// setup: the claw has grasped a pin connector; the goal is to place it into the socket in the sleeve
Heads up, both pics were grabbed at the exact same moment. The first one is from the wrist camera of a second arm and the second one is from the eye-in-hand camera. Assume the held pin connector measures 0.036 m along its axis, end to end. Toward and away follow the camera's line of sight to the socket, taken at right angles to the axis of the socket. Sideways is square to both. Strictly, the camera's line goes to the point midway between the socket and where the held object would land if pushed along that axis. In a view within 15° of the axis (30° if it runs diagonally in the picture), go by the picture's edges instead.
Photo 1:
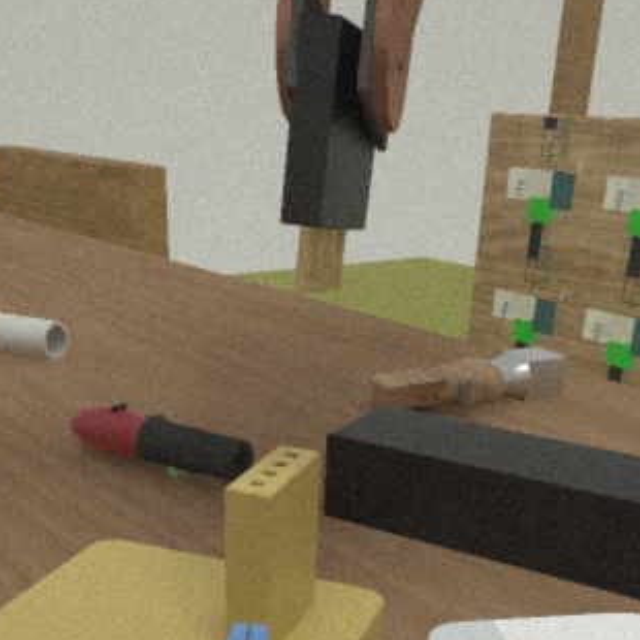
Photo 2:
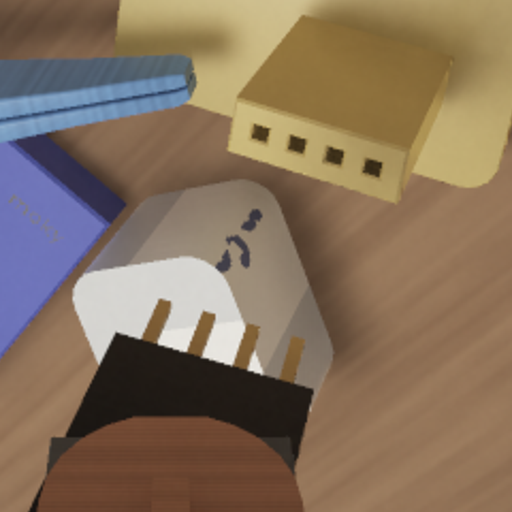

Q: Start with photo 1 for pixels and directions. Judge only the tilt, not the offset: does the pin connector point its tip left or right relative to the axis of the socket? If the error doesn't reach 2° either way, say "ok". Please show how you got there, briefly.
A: Tip at [317, 291]
30 mm back along its center line: [341, 76]
If it were straight, that would be at [324, 73]
The difference has a component of 17.2 px right
At about 7.01 px/mm, that's 17.2 / 7.01 = 2.5 mm
Its back end leans asin(2.5 / 30) = 5° that way, so its tip points left
=> Left
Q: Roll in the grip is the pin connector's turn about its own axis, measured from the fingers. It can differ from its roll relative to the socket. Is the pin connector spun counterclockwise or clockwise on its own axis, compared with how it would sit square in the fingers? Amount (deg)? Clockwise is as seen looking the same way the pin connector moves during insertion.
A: Clockwise, 8°
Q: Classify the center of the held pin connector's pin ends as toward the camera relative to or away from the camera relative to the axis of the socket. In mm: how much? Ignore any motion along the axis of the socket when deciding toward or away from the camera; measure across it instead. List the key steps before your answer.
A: Photo 1: tip at [317, 291], socket at [274, 468]
Photo 2: tip at [230, 323], socket at [315, 151]
Let g be the gap along the axis, d the offset away from photo 1's camera, and s the offset to the right in photo 1
s ≈ 6.4 mm
In photo 1 it looks 27.4 mm out along the axis: 0.94 g + 0.35 d - 0.01 s = 27.4
In photo 2 it looks 2.0 mm across the axis (right is positive): 0.78 d + 0.62 s = 2.0
Solving: g = 30.2 mm, d = -2.5 mm
=> Toward, 2.5 mm
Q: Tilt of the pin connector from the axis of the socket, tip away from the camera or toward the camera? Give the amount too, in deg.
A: Toward, 5°
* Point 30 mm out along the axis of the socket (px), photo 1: [277, 289]
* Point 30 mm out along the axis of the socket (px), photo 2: [241, 271]
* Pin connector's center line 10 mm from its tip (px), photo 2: [208, 383]
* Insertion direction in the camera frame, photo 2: [0.37, -0.32, 0.87]
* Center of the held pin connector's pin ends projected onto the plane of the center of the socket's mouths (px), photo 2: [305, 196]
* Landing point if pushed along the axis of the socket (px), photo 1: [311, 474]
